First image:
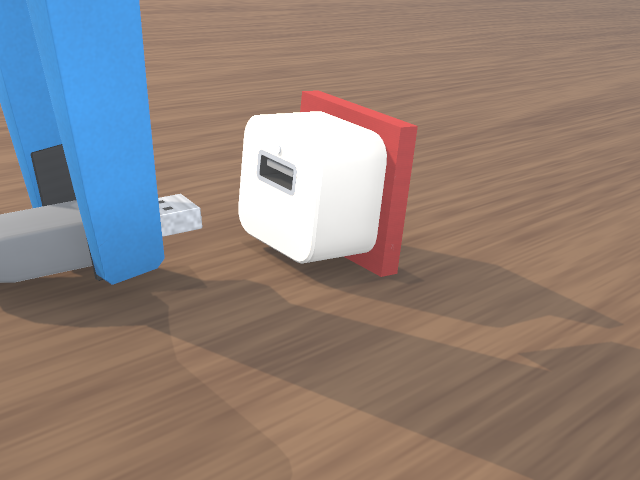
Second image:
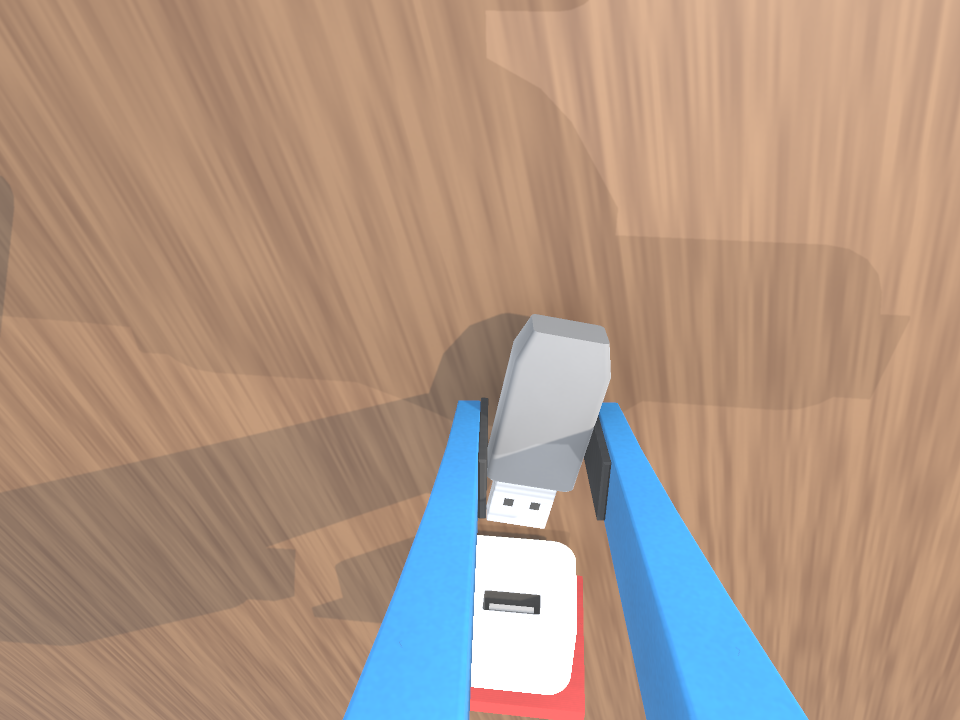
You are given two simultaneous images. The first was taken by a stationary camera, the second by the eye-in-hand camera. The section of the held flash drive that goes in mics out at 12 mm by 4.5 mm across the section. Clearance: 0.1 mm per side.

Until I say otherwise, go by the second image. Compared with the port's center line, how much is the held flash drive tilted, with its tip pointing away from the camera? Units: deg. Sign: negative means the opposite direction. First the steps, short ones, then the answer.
Tip at (515, 517)
30 mm back along its center line: (550, 395)
If it were straight, that would be at (517, 406)
The difference has a component of 15.6 px away from the camera
At about 3.68 px/mm, that's 15.6 / 3.68 = 4.2 mm
Its tail end leans asin(4.2 / 30) = 8° that way, so its tip points towards the camera
Final answer: -8
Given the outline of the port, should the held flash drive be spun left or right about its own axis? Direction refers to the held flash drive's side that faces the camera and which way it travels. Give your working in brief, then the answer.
Across its tip, its midline runs from (486, 513) to (543, 521)
Matched to the port, that would run from (486, 511) to (543, 523)
So it's rolled about 5° right
Final answer: Left
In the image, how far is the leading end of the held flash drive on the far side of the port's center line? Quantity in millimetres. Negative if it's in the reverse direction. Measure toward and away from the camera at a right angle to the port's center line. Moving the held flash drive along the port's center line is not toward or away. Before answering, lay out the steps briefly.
The second image: tip at (515, 517), port at (511, 602)
The first image: tip at (192, 210), port at (276, 172)
Let g be the gap along the axis, d the offset away from the second image's camera, and s the offset to the right in the second image
s ≈ 0.3 mm
In the second image it looks 16.2 mm out along the axis: 0.53 g + 0.85 d = 16.2
In the first image it looks 17.9 mm out along the axis: 0.82 g + 0.16 d + 0.55 s = 17.9
Solving: g = 20.4 mm, d = 6.3 mm
Final answer: 6.3
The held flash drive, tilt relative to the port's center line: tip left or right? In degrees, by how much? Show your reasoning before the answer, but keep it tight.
Tip at (515, 517)
30 mm back along its center line: (550, 395)
If it were straight, that would be at (517, 406)
The difference has a component of 33.5 px right
At about 5.63 px/mm, that's 33.5 / 5.63 = 6.0 mm
Its tail end leans asin(6.0 / 30) = 12° that way, so its tip points left
Final answer: 12° left
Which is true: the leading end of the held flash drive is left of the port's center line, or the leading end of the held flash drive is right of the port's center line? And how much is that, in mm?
0.3 mm right
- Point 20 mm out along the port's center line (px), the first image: (195, 180)
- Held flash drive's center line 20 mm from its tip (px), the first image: (95, 229)
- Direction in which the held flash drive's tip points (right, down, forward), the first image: [0.90, -0.20, 0.39]
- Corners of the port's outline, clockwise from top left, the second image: (484, 590), (540, 595), (539, 615), (482, 609)
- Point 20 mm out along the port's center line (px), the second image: (512, 544)
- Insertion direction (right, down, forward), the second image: [0.02, 0.80, 0.60]
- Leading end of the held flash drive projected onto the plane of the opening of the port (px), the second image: (513, 576)
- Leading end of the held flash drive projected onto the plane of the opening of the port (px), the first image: (273, 200)
